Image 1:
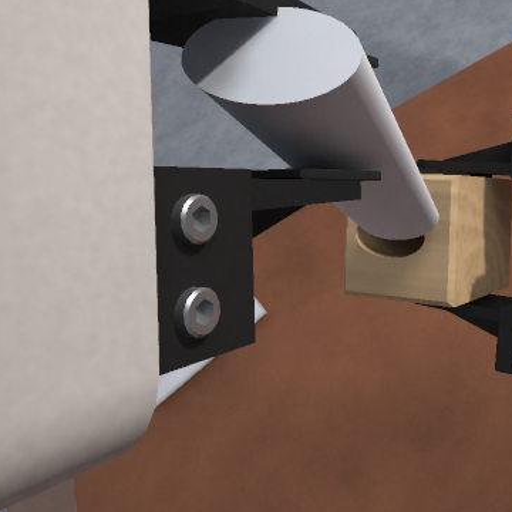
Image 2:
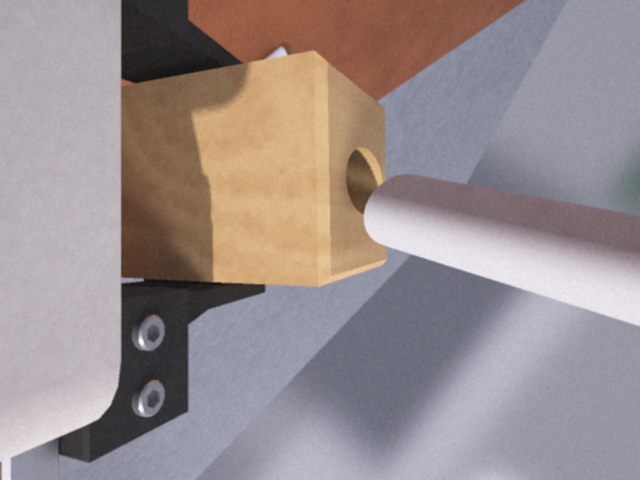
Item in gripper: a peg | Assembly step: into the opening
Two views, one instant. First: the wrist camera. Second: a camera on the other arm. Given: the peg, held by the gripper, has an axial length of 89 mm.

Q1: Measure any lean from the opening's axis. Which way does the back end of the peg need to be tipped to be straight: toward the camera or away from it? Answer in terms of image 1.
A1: The back end needs to be tipped away from the camera.
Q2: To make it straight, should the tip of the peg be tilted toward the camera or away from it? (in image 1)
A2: The tip should be tilted 20° toward the camera.
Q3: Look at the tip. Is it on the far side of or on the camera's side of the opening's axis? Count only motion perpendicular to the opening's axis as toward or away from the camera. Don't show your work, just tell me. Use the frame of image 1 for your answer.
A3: camera's side
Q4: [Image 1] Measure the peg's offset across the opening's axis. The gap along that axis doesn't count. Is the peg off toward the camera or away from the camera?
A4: toward the camera
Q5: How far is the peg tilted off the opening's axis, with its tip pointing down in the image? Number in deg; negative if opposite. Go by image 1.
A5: 11
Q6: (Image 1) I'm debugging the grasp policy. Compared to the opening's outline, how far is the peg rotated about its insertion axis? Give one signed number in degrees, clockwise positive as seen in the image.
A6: -3°
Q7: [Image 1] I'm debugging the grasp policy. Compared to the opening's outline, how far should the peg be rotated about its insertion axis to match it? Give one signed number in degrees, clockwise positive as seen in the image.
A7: 3°
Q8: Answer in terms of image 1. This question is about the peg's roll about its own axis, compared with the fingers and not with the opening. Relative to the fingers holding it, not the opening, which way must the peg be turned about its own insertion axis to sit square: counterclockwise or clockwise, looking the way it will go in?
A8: Counterclockwise
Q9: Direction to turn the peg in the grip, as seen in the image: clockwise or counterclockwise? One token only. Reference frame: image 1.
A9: counterclockwise
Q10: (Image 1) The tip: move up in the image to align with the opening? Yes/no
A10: no
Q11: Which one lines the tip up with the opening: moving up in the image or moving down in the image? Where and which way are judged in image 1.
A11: down
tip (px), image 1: (397, 216)
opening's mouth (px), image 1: (389, 235)
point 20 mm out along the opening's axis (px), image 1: (346, 239)
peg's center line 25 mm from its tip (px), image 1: (378, 192)
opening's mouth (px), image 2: (366, 181)
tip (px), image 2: (403, 210)
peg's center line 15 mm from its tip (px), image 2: (498, 233)
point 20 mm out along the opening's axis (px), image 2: (487, 175)
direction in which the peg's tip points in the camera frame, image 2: [-0.72, -0.25, 0.65]
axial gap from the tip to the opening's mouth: 8.2 mm
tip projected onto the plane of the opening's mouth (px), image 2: (354, 211)
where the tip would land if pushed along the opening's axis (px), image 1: (412, 215)
